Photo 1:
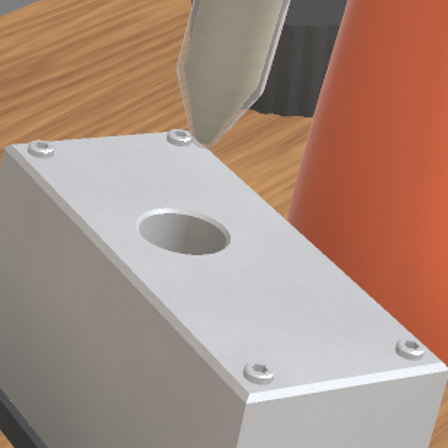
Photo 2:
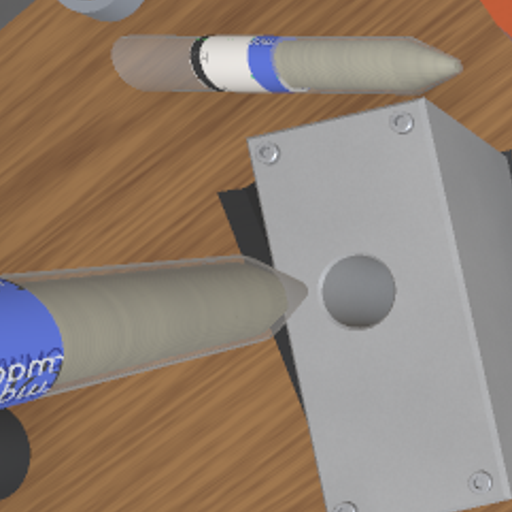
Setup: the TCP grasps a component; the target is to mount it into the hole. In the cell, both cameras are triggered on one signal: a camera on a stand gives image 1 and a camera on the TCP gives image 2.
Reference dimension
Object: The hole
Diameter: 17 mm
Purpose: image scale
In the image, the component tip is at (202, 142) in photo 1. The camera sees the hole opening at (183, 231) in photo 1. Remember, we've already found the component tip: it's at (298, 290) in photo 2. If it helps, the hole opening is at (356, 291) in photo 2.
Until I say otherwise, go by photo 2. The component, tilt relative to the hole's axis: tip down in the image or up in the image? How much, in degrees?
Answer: 12° up
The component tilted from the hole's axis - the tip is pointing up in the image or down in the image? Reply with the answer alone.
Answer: up
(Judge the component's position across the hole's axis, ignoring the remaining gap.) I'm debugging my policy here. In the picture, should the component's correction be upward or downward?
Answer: Upward
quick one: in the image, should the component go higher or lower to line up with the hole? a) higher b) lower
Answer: a
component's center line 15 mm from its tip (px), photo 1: (221, 75)
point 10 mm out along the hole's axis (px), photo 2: (328, 287)
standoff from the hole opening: 0.0195 m
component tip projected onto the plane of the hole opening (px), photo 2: (356, 298)
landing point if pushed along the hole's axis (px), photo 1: (185, 235)
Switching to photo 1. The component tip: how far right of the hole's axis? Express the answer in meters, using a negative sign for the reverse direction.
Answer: 0.0005
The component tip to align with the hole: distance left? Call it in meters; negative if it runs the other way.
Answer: 0.0005
